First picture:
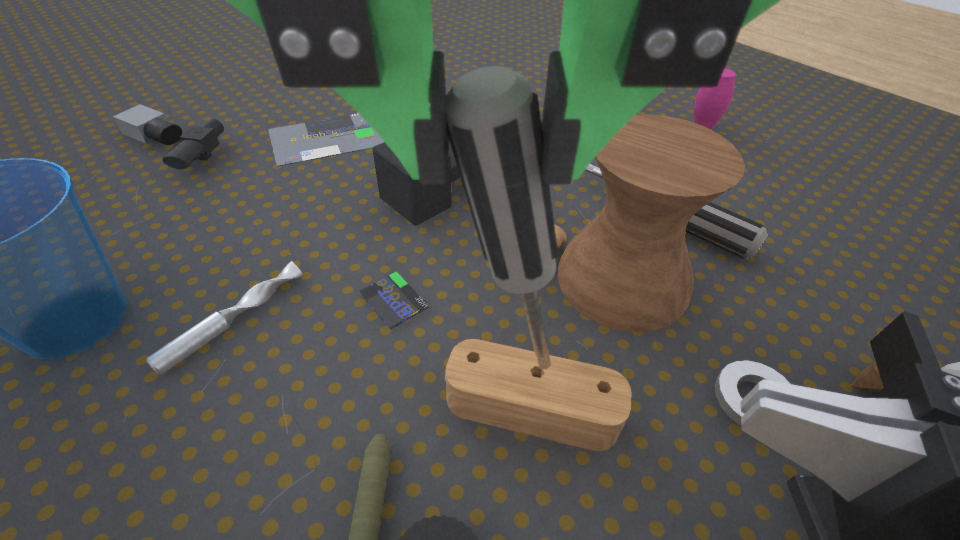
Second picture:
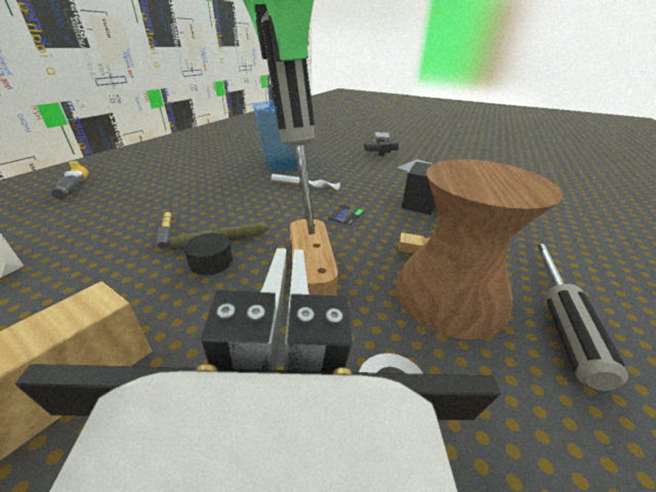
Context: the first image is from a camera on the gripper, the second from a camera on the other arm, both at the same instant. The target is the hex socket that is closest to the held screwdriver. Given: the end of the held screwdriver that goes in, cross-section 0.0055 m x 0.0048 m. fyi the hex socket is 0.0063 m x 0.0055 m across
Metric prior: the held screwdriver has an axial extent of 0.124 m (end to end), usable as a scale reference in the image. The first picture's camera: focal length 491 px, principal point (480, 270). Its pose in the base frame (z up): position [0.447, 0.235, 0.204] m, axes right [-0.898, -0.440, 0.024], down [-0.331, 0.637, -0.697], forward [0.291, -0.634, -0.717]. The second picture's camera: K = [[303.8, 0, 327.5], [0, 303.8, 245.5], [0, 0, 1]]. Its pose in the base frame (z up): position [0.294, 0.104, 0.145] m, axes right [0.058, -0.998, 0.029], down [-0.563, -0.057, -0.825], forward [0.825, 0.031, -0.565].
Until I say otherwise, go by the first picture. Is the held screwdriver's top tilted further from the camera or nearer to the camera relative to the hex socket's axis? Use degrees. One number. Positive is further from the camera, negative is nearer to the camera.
-7

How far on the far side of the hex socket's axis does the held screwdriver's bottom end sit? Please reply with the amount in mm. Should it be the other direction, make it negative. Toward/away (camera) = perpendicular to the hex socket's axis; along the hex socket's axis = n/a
-3.5

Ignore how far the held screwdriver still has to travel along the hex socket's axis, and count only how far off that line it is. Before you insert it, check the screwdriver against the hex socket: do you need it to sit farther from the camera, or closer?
Farther
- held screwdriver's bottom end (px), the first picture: (544, 364)
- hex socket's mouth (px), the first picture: (537, 371)
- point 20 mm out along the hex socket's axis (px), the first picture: (542, 344)
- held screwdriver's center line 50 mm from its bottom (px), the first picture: (528, 289)
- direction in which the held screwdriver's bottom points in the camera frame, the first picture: [0.20, 0.64, 0.74]
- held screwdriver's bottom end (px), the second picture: (311, 233)
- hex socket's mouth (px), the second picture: (316, 245)
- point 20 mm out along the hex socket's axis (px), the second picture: (316, 221)
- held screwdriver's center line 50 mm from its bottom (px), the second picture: (300, 157)
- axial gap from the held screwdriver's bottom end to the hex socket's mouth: 11.8 mm
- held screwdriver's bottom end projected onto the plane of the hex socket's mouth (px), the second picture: (311, 247)
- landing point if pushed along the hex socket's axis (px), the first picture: (541, 380)

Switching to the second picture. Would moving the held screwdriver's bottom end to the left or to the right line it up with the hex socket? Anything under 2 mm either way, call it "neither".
right

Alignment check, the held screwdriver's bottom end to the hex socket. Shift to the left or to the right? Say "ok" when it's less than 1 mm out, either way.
right

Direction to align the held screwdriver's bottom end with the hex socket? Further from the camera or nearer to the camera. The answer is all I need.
further

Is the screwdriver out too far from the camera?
No
